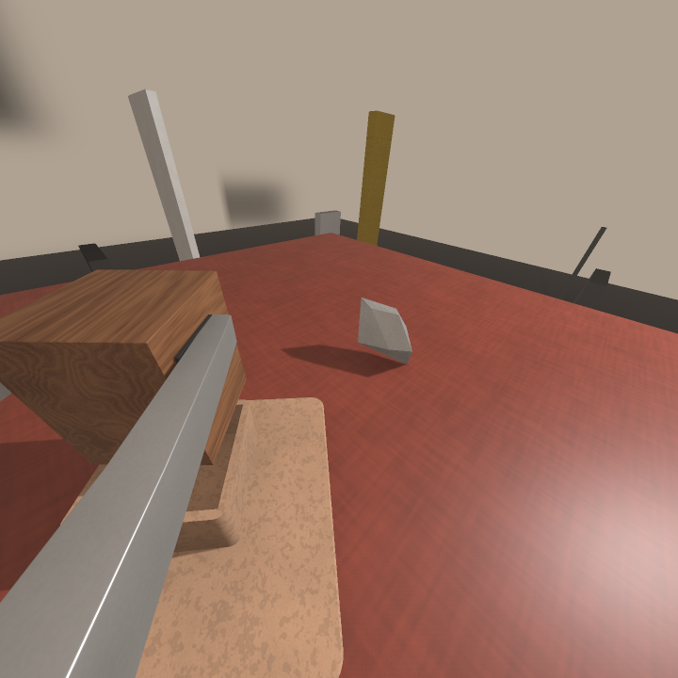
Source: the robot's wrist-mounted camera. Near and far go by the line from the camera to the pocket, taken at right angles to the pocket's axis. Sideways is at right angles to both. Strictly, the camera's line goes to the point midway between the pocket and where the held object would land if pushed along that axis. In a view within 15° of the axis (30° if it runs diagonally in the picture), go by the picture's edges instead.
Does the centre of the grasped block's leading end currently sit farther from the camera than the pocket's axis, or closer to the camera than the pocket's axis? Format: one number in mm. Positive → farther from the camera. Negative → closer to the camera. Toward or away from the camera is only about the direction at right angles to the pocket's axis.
+11.1
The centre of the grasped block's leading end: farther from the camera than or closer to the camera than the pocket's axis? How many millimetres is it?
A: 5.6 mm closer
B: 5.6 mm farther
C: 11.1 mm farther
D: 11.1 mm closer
C
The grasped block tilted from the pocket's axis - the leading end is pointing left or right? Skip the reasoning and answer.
right
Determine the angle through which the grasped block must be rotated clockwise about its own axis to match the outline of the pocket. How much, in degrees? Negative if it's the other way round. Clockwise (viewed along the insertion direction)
-5
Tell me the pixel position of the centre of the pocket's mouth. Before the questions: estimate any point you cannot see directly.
[174, 451]
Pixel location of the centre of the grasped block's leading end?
[181, 415]
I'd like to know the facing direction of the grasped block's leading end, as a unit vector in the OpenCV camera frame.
[-0.01, 0.80, 0.60]
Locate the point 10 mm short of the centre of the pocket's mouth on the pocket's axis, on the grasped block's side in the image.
[168, 440]
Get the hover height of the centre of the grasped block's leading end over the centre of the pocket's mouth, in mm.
10.5
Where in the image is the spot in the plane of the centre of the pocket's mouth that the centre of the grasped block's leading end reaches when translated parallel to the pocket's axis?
[187, 426]
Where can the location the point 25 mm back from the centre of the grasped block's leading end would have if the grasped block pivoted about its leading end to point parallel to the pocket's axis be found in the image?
[166, 383]
